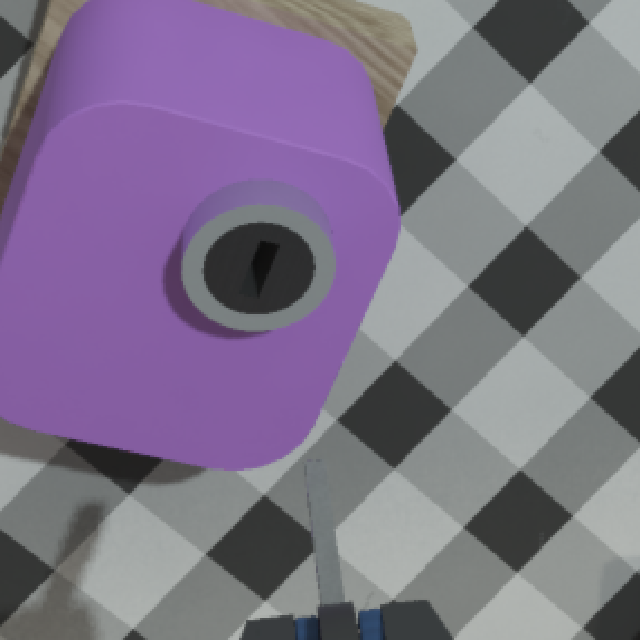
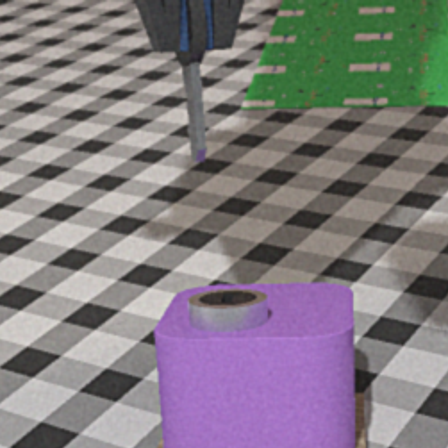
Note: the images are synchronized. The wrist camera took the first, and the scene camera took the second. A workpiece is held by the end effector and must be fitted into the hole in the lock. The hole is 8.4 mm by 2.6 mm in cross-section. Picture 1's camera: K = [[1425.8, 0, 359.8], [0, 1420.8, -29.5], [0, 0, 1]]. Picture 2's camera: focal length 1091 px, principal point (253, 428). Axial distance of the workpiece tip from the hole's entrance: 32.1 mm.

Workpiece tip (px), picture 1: (314, 468)
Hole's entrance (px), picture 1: (259, 269)
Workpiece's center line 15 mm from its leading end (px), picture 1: (329, 583)
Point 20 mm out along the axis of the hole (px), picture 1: (265, 377)
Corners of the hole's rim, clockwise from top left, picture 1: (260, 239), (280, 244), (257, 298), (238, 293)
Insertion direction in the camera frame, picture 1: [-0.10, -0.41, 0.91]
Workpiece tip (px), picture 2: (198, 161)
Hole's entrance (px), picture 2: (227, 298)
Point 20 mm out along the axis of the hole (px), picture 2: (223, 213)
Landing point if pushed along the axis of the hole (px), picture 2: (206, 298)
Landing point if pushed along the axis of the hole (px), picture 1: (296, 282)
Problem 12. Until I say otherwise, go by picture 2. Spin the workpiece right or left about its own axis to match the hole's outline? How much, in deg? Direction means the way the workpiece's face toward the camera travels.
Left, 24°
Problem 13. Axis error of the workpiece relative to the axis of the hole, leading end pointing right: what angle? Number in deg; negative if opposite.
+1
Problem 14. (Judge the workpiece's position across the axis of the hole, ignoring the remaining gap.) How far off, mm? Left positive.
5 mm
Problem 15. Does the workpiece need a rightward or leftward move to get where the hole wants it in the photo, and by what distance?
Rightward, 5 mm
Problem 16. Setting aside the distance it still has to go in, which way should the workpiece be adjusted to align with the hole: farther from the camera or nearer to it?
Nearer
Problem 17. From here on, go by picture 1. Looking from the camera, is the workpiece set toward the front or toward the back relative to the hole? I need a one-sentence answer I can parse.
It is set toward the back.
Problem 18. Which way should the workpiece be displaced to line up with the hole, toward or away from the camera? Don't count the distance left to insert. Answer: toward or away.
toward
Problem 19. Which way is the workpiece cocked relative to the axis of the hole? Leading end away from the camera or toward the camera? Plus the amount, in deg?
0°
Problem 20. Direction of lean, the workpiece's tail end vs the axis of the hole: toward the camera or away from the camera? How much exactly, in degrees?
0°
